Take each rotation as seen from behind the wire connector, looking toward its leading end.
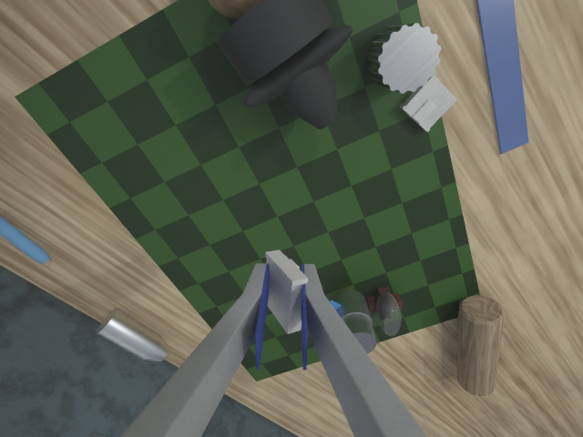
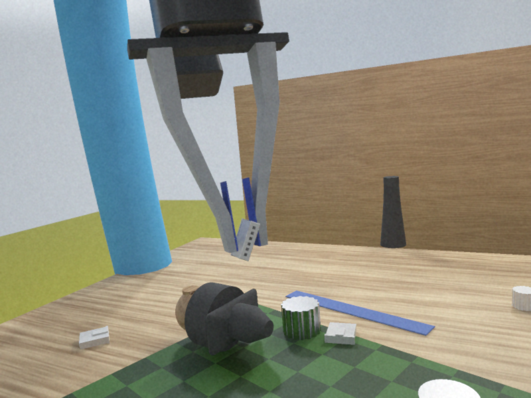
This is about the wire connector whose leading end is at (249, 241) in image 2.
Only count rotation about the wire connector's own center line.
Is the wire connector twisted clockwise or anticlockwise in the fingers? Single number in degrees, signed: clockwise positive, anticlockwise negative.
-28.0
